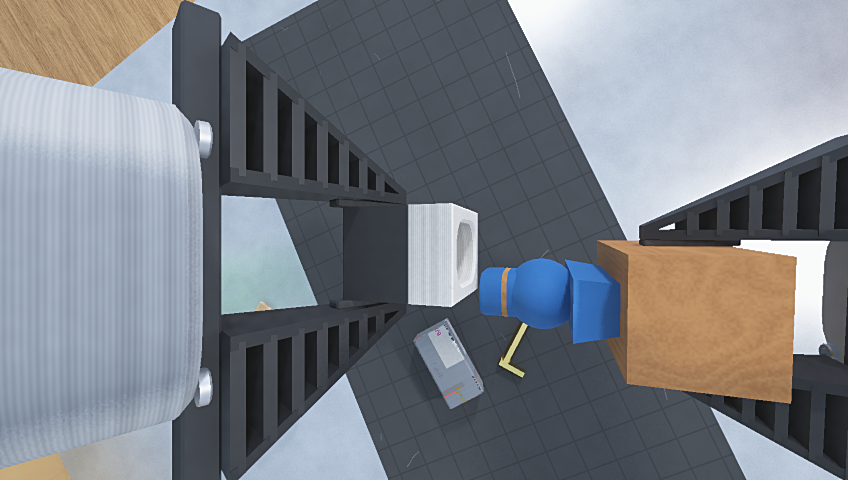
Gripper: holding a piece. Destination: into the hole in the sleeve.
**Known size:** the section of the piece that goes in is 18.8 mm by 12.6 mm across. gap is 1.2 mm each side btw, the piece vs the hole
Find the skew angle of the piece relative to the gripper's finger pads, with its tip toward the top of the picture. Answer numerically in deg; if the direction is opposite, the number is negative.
0
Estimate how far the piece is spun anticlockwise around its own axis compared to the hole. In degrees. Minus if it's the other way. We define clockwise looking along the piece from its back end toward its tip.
+3
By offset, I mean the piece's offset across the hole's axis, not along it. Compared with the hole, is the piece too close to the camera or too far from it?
Too far
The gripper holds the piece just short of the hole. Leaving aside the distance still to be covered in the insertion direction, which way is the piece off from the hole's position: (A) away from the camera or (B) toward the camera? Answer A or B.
A
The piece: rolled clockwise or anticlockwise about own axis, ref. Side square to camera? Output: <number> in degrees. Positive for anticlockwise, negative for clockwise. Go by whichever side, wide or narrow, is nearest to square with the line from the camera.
+12
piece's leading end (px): (484, 289)
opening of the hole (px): (467, 252)
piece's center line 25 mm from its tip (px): (574, 294)
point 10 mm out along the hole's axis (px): (508, 253)
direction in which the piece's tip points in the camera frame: [-0.94, 0.00, 0.33]
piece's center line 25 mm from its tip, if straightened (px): (574, 294)
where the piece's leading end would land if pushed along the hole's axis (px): (481, 289)
